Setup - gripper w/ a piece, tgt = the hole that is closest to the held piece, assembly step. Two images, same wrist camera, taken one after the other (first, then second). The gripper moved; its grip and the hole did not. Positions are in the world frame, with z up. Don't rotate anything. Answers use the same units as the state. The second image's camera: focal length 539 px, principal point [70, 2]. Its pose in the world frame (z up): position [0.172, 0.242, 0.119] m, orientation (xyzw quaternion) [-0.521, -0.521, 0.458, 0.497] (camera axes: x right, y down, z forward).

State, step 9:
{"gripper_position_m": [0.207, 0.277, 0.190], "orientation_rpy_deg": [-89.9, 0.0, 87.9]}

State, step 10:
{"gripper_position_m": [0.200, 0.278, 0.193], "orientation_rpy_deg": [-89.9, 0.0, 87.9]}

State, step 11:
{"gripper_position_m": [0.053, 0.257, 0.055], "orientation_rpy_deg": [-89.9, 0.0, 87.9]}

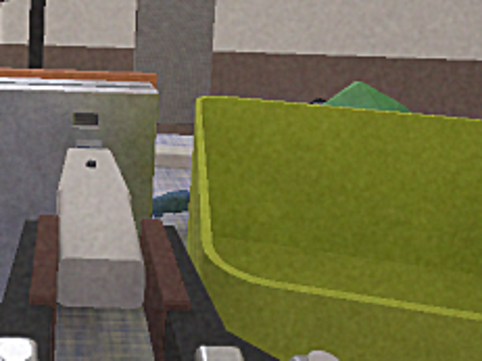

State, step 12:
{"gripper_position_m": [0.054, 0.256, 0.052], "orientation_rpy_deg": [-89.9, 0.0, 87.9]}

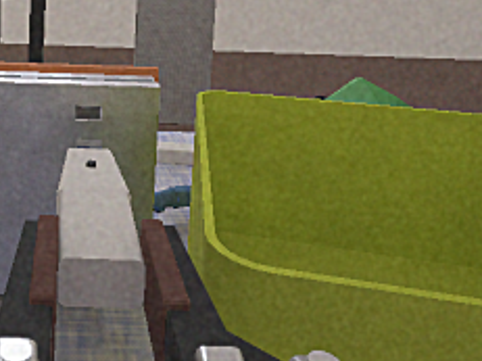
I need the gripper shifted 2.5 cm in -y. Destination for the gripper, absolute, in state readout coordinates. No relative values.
[0.054, 0.231, 0.052]
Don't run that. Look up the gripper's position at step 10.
[0.200, 0.278, 0.193]
